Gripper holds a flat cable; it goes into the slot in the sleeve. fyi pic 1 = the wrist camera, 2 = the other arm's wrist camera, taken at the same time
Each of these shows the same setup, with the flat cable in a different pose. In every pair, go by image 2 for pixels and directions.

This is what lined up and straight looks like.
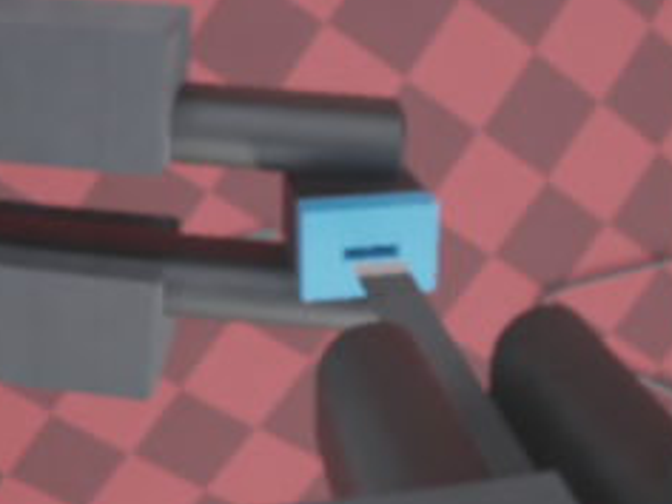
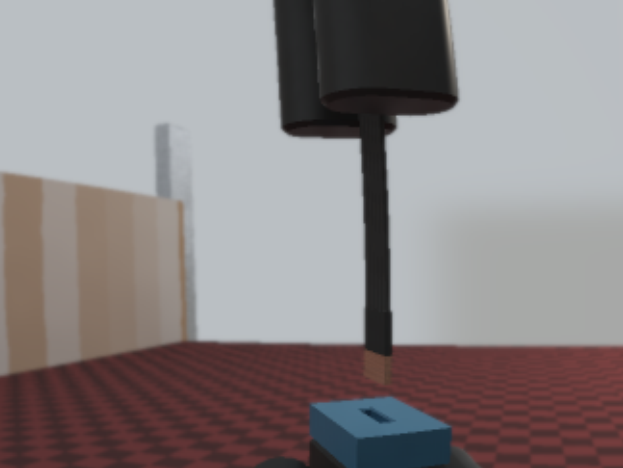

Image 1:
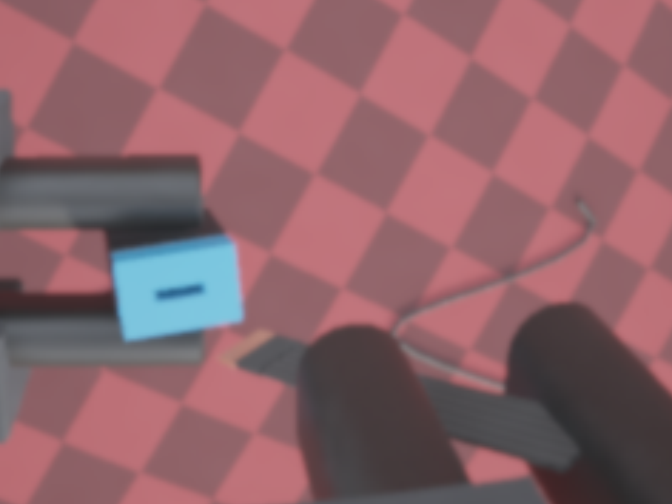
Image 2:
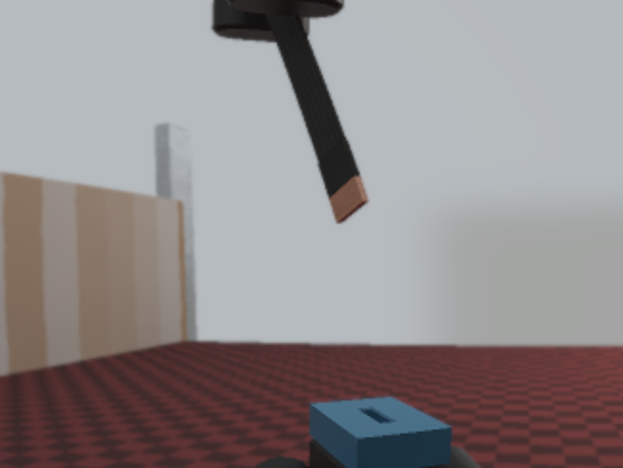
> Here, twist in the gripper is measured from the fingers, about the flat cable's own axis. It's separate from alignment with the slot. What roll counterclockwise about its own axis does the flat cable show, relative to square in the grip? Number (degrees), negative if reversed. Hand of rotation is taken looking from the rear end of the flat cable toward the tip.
22

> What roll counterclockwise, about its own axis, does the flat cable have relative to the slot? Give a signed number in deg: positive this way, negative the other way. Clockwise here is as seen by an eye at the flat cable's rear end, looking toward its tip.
15

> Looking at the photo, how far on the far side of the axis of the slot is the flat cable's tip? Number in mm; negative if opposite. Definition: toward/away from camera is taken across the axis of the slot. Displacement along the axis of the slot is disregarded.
2.9

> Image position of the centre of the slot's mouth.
(376, 415)

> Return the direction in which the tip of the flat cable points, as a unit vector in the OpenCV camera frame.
[0.21, 0.94, -0.26]

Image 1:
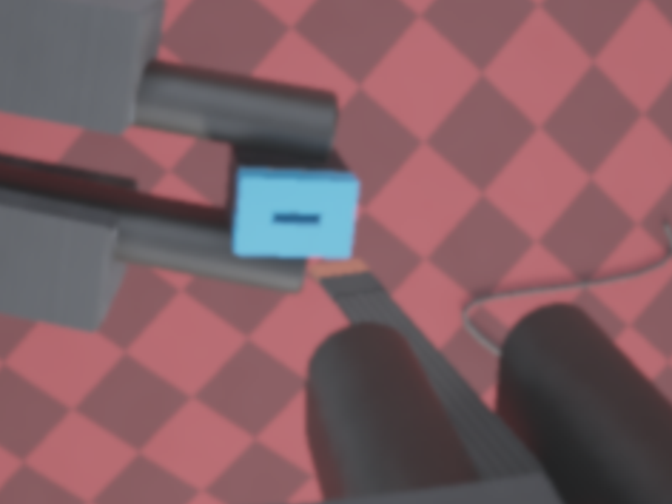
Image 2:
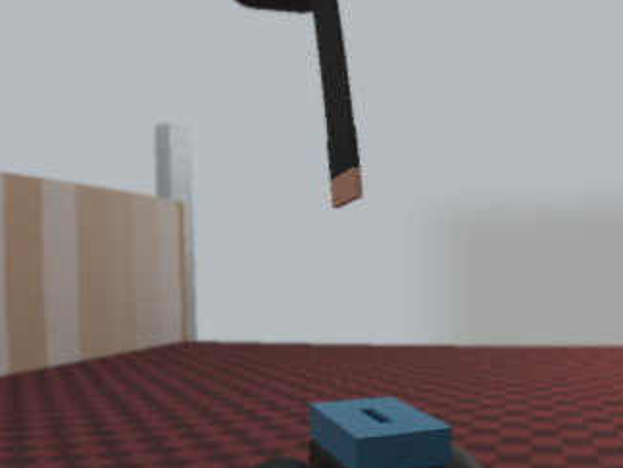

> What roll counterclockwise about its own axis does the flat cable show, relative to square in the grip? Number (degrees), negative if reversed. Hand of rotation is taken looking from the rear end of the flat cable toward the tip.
0

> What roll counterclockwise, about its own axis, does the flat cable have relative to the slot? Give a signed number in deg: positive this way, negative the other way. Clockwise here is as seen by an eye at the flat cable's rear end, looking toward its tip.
6

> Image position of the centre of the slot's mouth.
(376, 415)

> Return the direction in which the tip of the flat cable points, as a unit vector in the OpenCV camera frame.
[0.04, 1.00, -0.07]

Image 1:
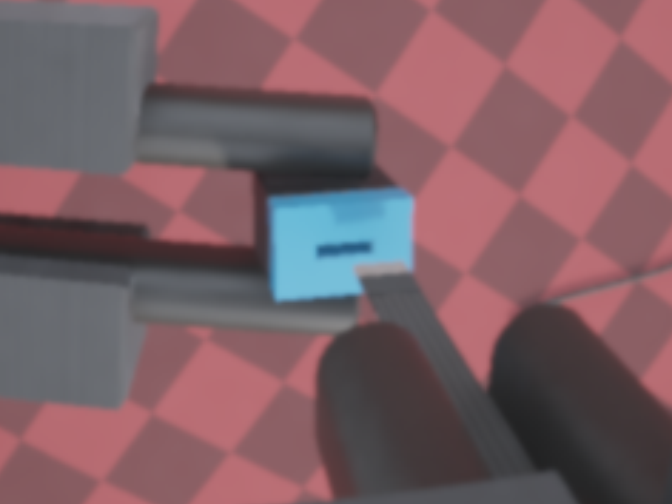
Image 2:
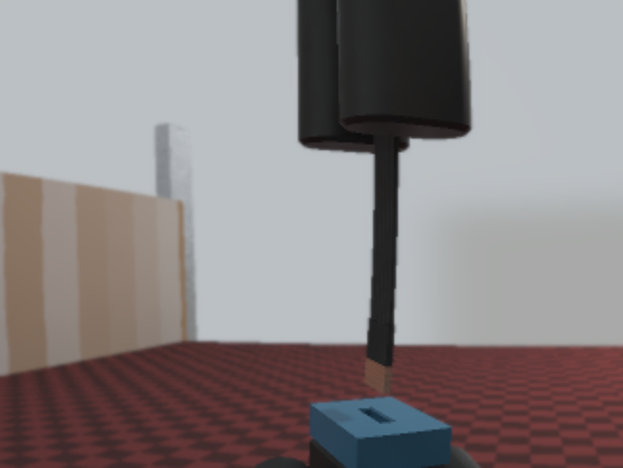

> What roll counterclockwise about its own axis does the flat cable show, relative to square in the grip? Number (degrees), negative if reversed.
0

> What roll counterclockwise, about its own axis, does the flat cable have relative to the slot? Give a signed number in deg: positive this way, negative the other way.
0

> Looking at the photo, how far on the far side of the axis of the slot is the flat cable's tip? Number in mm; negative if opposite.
4.6

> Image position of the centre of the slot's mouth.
(376, 415)

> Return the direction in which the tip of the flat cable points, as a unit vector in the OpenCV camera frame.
[-0.02, 0.99, 0.10]

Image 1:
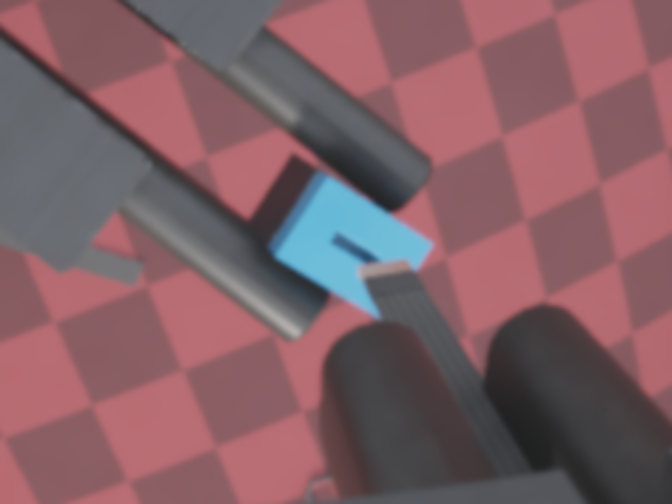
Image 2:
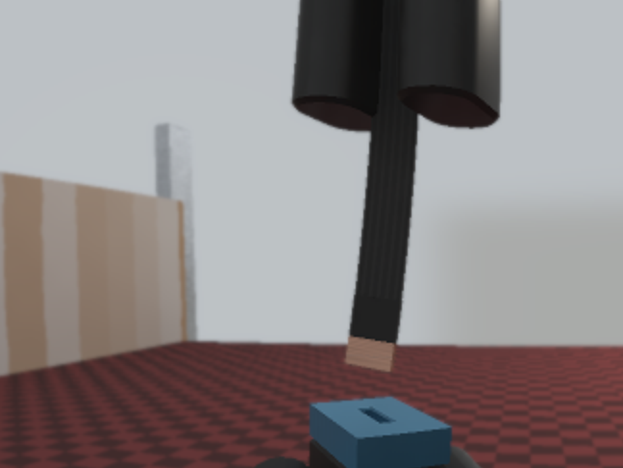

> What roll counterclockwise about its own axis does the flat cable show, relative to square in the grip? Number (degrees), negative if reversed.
5

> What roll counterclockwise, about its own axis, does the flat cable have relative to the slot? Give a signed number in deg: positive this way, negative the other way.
41

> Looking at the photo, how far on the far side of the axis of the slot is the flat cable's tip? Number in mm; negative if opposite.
1.5

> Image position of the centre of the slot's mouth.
(376, 415)

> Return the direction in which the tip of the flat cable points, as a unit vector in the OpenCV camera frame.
[-0.11, 0.99, 0.05]

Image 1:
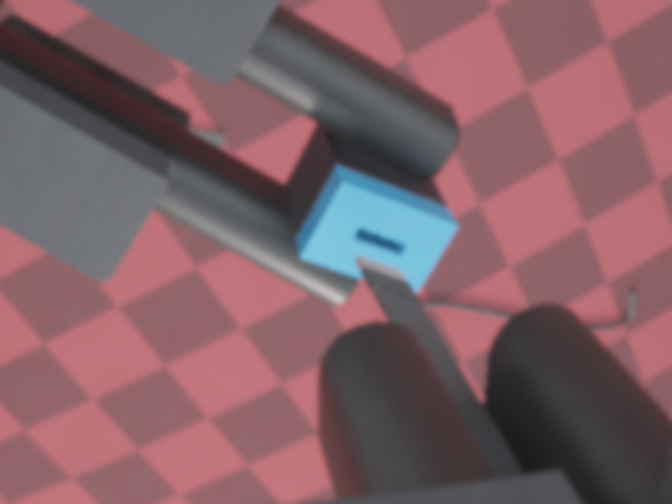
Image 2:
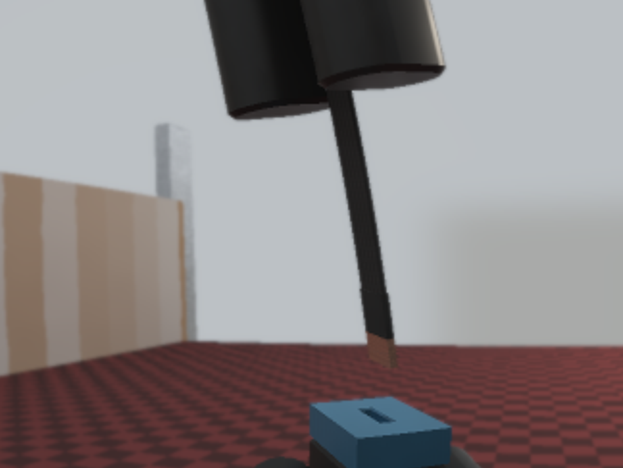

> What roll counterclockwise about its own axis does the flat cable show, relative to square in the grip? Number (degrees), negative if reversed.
-25

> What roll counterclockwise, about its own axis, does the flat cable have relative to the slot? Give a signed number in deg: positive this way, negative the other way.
0

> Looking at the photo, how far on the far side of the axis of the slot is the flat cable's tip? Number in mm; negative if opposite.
-1.9

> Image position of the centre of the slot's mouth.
(376, 415)

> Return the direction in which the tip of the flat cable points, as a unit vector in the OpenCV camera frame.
[0.19, 0.97, 0.13]
